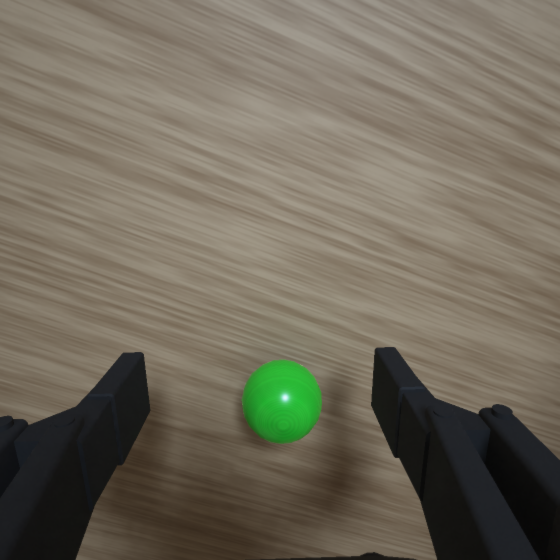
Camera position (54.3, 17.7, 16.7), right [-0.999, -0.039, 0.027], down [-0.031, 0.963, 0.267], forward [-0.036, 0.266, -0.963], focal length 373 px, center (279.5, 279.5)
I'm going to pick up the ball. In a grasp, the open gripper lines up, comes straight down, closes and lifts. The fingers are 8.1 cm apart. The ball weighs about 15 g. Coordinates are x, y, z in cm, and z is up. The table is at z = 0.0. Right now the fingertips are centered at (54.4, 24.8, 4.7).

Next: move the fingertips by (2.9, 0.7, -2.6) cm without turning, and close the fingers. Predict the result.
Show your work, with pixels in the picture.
Open fingertips: (99, 363) and (288, 359)
Their height above the table: 2.0 cm
Way in: a finger hits the ball at (292, 399).
Answer: A finger hits the ball on the way in.

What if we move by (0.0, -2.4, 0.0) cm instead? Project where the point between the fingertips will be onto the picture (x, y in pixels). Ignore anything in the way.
(262, 318)

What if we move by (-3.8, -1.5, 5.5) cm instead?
(434, 458)

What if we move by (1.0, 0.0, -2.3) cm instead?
(238, 351)

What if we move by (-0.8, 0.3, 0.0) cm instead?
(281, 386)
